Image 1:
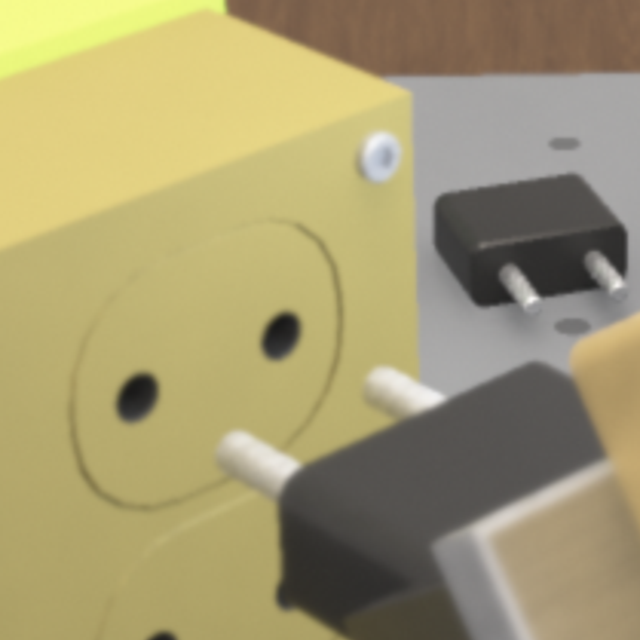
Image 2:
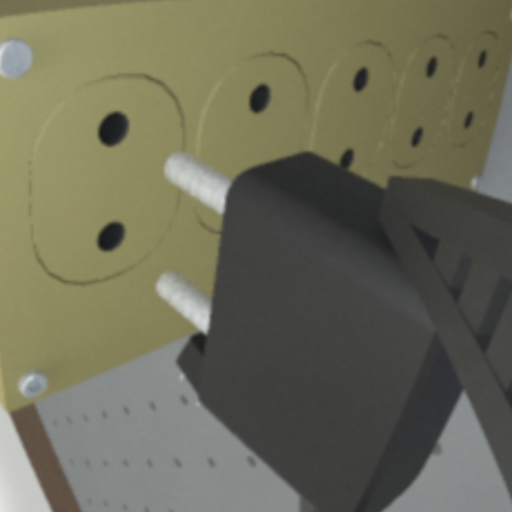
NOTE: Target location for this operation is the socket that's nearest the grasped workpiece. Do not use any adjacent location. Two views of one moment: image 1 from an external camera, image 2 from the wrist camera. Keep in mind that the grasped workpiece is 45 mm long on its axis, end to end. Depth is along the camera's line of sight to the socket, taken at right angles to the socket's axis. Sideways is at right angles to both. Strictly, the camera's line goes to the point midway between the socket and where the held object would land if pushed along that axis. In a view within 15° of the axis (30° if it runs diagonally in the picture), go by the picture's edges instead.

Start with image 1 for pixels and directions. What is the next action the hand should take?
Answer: It's lined up and straight, so guide it straight in.
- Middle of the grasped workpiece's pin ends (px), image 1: (303, 417)
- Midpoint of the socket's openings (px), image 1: (210, 366)
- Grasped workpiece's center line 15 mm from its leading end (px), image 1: (402, 472)
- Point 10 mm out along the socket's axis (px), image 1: (272, 399)
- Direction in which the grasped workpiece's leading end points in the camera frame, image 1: [-0.66, -0.35, 0.67]
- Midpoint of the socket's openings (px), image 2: (112, 185)
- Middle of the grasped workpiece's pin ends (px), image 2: (170, 226)
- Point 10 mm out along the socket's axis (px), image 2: (149, 211)
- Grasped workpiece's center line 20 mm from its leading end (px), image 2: (270, 298)
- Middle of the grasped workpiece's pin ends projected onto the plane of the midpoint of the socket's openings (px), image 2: (112, 185)
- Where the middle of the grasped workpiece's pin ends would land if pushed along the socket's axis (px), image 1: (210, 366)
